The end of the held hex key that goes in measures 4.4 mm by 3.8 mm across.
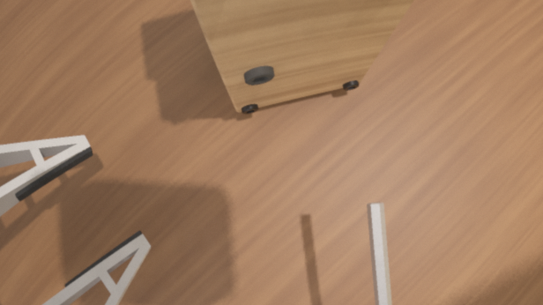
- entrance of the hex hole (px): (260, 79)
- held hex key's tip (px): (375, 202)
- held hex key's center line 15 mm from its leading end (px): (379, 259)
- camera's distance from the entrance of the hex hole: 12.0 cm
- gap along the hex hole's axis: 0.0426 m
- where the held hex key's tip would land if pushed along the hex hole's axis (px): (332, 48)
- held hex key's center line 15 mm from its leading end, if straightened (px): (391, 257)
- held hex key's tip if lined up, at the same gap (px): (296, 223)
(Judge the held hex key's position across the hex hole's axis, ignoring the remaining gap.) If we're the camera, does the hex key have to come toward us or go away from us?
away from us
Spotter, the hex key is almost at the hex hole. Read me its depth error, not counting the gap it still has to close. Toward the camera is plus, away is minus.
+10.3 mm
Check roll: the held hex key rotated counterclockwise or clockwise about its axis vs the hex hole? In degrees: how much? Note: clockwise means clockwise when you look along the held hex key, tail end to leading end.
Can't tell exactly from this view: probably between 2° clockwise and 26° counterclockwise. A closer look or another angle would help.
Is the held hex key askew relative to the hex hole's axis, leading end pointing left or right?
right
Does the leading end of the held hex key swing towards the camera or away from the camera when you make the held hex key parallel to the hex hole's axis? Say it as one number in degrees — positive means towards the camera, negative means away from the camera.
-3
